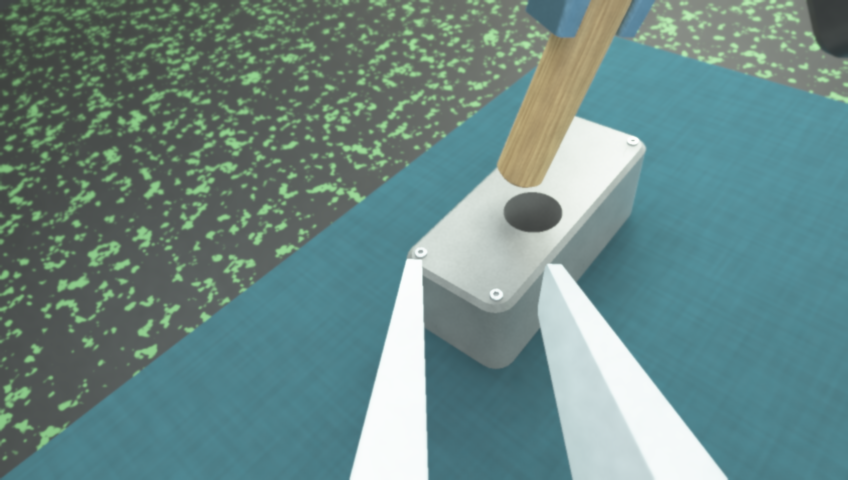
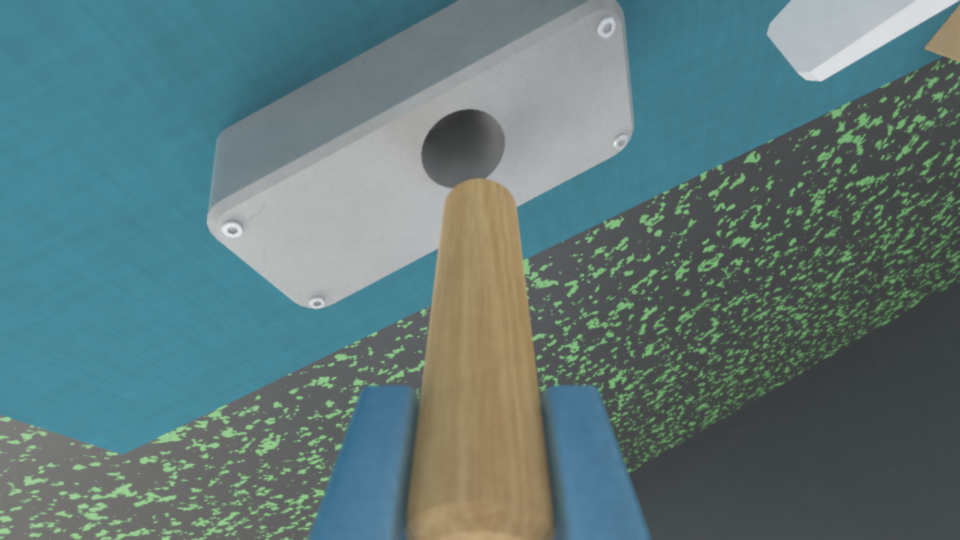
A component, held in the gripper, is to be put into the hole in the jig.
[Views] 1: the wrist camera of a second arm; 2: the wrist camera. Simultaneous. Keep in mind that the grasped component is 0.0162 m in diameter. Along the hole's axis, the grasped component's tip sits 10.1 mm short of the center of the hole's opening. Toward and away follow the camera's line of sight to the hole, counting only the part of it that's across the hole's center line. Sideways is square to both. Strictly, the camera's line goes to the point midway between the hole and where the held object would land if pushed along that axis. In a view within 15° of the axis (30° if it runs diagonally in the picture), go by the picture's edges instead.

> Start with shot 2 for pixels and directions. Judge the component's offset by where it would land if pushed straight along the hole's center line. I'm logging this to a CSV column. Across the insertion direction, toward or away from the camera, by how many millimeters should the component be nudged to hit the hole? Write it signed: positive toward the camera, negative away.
7.7
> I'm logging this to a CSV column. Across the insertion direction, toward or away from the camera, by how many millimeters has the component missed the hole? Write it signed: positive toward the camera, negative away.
-7.7
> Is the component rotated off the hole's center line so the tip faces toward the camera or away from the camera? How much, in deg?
Away, 14 deg
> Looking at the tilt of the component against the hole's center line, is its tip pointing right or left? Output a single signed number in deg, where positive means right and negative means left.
14
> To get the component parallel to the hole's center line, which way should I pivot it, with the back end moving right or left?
Right
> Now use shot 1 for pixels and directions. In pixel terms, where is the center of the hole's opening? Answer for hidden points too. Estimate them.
[532, 211]
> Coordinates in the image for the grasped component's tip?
[518, 176]
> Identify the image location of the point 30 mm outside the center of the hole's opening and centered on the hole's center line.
[536, 140]
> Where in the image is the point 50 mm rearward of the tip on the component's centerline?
[581, 36]
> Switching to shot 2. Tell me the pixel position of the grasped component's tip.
[479, 206]
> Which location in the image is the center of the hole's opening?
[464, 151]
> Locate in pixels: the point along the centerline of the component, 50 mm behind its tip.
[479, 395]
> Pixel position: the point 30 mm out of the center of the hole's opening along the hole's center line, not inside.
[514, 234]
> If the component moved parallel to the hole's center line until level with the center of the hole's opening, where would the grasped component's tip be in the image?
[466, 182]
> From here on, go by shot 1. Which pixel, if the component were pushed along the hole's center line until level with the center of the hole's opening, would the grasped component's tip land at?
[517, 198]
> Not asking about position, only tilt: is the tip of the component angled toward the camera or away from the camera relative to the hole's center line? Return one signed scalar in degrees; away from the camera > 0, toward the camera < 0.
-7
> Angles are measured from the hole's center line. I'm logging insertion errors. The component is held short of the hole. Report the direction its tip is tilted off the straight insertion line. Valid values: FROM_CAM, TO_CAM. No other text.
TO_CAM
